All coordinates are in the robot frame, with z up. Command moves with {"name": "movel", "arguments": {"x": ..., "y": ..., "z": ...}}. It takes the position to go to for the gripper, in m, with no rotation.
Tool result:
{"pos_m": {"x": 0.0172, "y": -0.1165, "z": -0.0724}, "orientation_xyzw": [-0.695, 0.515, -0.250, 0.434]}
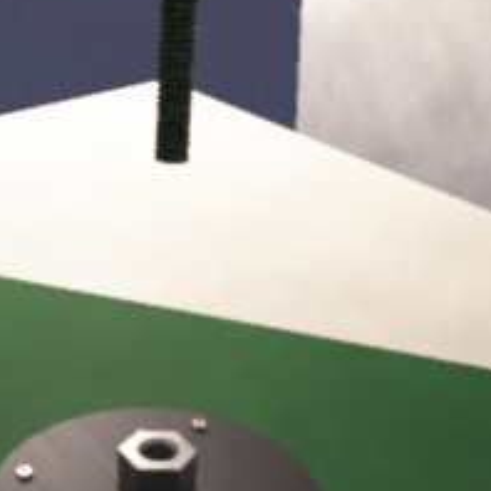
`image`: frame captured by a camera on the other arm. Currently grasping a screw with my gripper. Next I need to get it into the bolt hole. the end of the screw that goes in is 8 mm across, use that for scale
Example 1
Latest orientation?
[-0.695, 0.515, -0.250, 0.434]
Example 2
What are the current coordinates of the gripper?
{"x": 0.0172, "y": -0.1165, "z": -0.0724}
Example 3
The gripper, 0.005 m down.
{"name": "movel", "arguments": {"x": 0.0172, "y": -0.1165, "z": -0.0774}}
